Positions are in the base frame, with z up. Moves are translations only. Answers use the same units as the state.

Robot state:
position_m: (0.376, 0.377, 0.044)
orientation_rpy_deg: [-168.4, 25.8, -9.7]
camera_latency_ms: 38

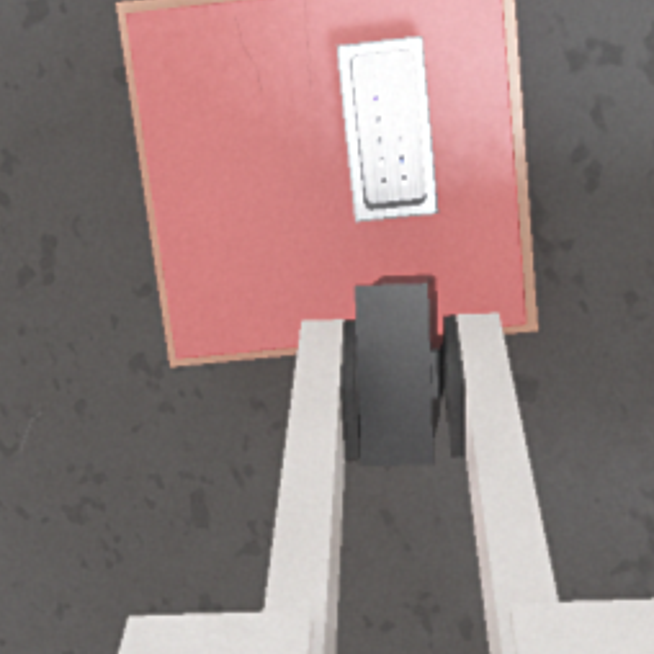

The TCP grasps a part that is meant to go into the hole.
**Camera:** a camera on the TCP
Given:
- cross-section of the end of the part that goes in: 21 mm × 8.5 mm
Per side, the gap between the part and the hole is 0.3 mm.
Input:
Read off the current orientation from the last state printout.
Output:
[-168.4, 25.8, -9.7]
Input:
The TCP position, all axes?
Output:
(0.376, 0.377, 0.044)
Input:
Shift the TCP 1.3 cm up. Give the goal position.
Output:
(0.376, 0.377, 0.057)
